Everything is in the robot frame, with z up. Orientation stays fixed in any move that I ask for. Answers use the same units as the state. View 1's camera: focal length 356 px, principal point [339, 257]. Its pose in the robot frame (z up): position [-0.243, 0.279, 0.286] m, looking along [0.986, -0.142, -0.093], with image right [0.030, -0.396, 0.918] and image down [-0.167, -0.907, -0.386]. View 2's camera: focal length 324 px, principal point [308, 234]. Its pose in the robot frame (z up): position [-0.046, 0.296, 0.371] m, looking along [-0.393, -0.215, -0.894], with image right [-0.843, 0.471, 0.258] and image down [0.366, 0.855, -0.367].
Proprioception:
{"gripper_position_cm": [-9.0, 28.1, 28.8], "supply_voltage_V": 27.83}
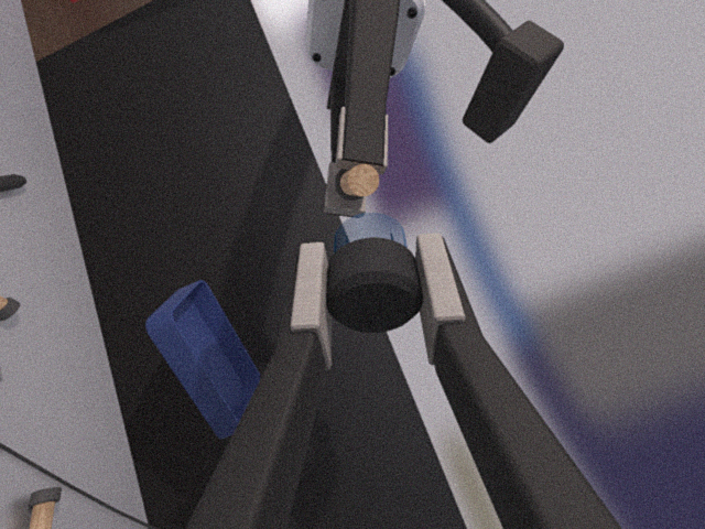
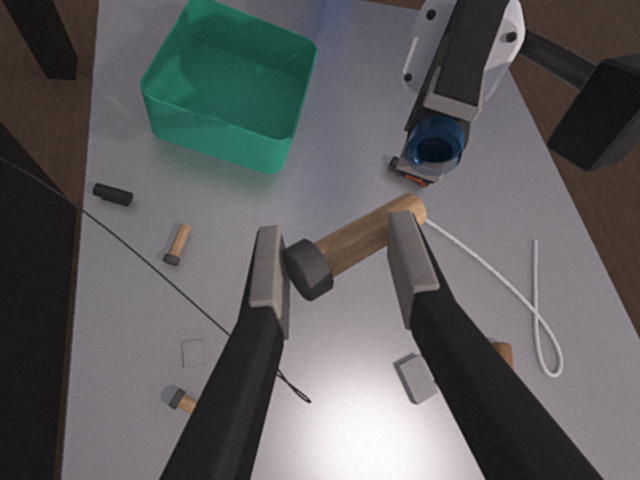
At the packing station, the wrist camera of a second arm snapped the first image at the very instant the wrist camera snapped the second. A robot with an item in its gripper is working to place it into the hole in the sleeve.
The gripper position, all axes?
[-9.0, 28.1, 28.8]
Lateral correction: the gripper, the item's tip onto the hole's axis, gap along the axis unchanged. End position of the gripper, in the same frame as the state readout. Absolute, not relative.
[-9.1, 28.2, 28.9]
